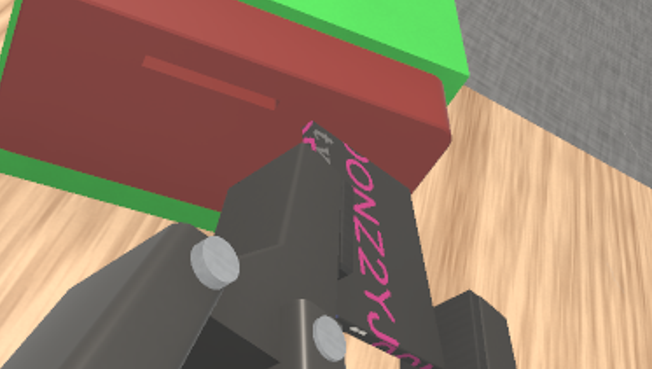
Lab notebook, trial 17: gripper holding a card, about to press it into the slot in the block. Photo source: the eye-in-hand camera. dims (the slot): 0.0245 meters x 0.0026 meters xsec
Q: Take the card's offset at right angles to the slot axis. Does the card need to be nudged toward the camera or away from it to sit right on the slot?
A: Away from it
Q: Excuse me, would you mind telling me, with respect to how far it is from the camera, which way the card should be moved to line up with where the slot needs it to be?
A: Farther from the camera
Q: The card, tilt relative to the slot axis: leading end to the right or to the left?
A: Left
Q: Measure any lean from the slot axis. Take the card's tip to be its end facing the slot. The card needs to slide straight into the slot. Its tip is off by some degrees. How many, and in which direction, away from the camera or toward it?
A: 5 degrees, toward the camera.
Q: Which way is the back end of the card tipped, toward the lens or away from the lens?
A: Away from the lens
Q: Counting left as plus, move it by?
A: 24.4 mm
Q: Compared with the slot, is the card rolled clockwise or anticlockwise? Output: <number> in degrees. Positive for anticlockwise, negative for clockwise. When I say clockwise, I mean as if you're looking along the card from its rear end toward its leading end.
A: -24
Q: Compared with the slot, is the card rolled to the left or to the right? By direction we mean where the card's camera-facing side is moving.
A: Right
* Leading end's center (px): (358, 159)
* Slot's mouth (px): (212, 83)
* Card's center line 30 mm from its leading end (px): (385, 334)
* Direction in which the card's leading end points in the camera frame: [-0.13, -0.74, 0.66]
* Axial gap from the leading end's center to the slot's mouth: 21.8 mm
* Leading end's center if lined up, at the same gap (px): (198, 173)
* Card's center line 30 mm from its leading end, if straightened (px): (365, 324)
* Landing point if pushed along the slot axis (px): (354, 70)
